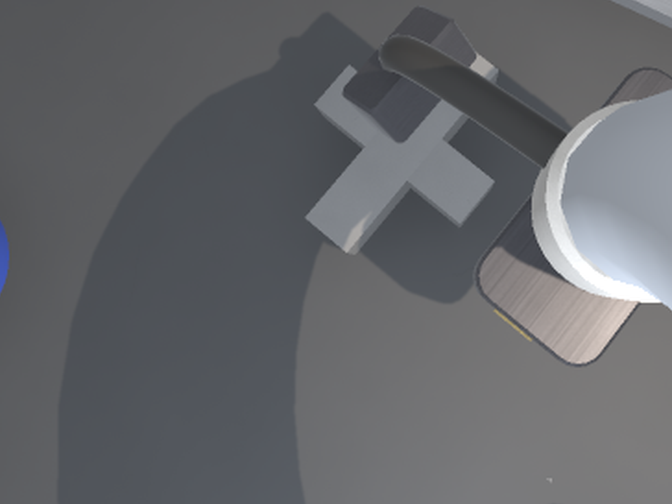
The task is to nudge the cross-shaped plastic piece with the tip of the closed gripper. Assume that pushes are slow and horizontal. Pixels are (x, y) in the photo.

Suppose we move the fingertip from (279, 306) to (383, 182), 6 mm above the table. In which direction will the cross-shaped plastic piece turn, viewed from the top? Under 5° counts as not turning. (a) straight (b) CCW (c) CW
a
